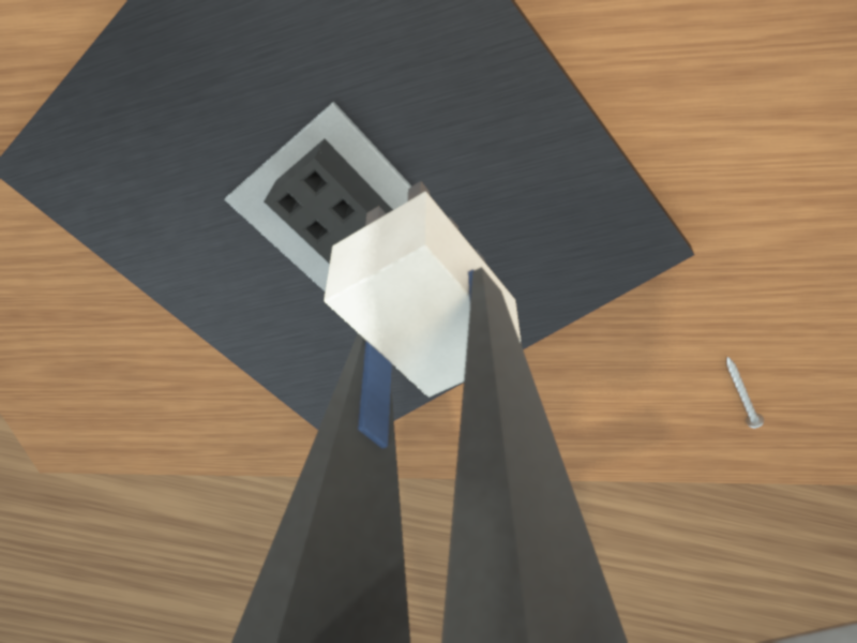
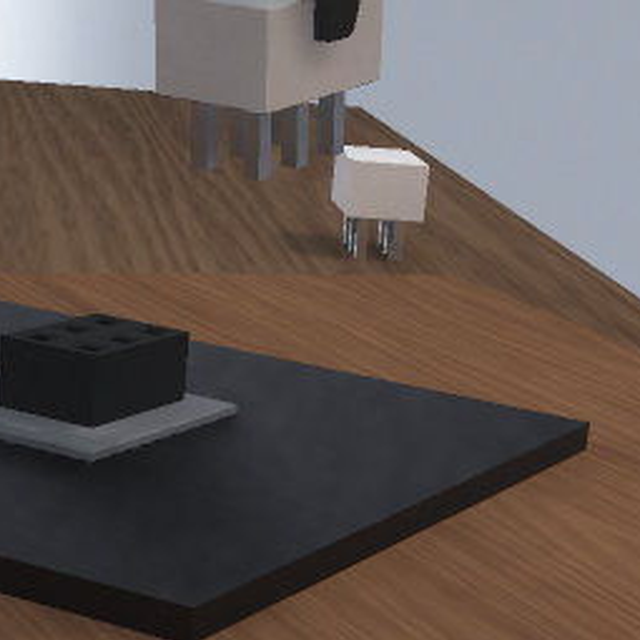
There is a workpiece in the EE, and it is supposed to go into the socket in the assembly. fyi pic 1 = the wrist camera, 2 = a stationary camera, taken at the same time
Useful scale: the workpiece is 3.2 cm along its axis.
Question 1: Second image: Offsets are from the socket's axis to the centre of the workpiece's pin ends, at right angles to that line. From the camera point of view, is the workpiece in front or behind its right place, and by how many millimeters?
In front, 26.2 mm
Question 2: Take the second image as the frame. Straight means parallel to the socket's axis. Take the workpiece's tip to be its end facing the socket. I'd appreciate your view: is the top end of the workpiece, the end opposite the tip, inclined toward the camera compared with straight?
Yes
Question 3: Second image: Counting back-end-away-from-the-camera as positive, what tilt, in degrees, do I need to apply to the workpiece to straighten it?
7.0 degrees
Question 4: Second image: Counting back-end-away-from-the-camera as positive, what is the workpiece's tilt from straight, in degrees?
-7.0 degrees
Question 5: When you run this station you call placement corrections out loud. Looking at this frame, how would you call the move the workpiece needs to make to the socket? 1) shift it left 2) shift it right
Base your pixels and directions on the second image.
1
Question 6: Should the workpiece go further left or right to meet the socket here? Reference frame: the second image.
left
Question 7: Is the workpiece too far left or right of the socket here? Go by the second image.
right
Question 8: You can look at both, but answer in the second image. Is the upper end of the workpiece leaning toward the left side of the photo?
Yes
